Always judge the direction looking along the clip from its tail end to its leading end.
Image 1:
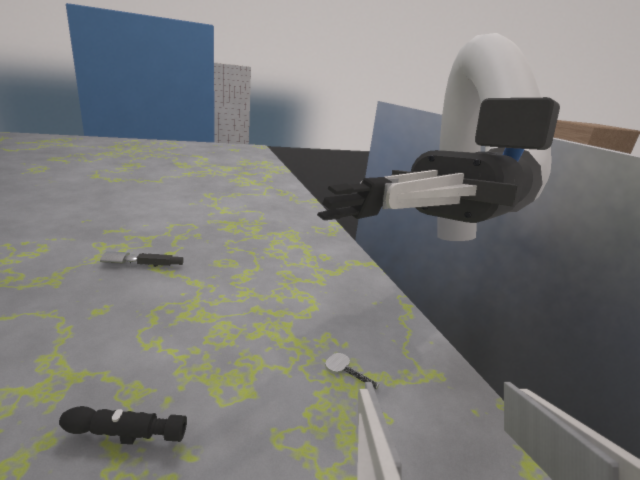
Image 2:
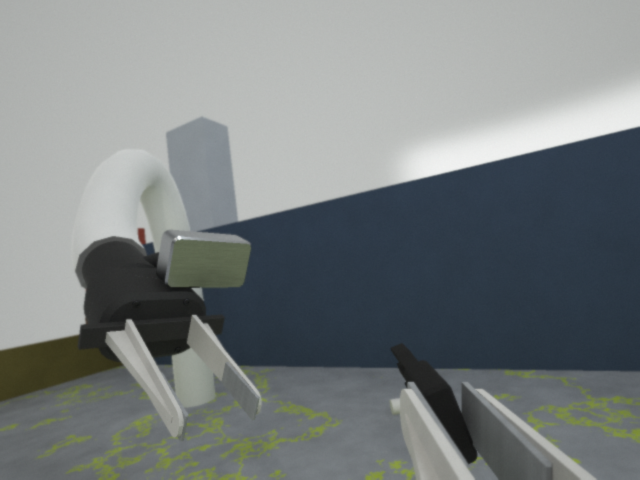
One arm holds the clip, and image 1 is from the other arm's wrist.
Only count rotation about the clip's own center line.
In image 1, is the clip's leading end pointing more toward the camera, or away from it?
toward
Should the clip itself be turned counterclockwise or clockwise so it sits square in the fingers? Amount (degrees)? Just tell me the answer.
21.9° clockwise
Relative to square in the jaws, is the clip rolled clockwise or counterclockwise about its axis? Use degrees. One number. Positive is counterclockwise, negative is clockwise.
21.9
